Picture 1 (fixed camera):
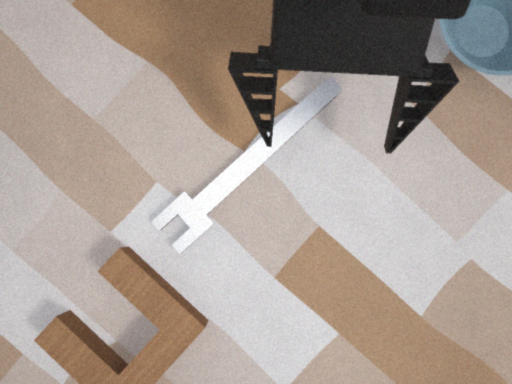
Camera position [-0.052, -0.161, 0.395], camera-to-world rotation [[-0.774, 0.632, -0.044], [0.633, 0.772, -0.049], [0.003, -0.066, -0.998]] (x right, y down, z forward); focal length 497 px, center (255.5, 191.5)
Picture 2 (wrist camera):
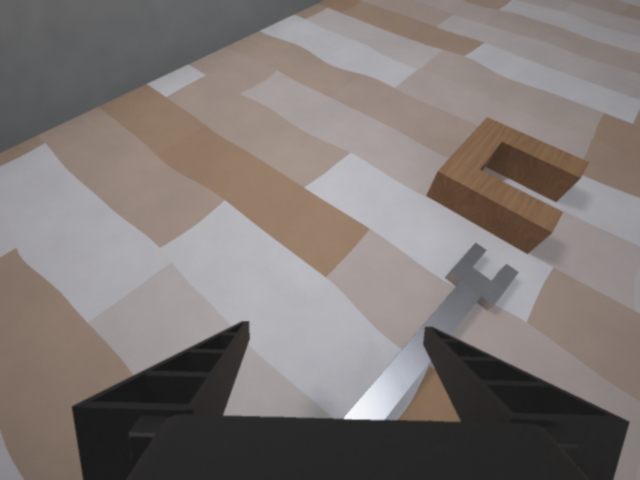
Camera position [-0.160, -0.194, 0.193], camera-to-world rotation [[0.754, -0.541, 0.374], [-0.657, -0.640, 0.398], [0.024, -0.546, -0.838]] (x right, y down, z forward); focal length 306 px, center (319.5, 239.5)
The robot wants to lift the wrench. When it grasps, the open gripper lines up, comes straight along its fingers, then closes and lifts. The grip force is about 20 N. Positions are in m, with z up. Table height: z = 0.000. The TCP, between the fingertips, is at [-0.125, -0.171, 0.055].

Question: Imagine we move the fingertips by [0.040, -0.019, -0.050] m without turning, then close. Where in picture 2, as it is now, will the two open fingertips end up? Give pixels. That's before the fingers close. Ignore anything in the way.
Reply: [337, 336] and [465, 339]

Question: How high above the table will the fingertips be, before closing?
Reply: 0.006 m

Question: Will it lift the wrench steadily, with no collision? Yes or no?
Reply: No

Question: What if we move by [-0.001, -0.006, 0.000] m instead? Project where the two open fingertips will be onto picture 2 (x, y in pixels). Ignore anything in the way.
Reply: [254, 342] and [432, 347]

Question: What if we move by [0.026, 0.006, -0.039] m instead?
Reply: [292, 313] and [423, 317]

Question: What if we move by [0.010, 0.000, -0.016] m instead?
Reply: [272, 326] and [427, 330]

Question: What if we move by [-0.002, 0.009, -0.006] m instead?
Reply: [237, 321] and [401, 326]
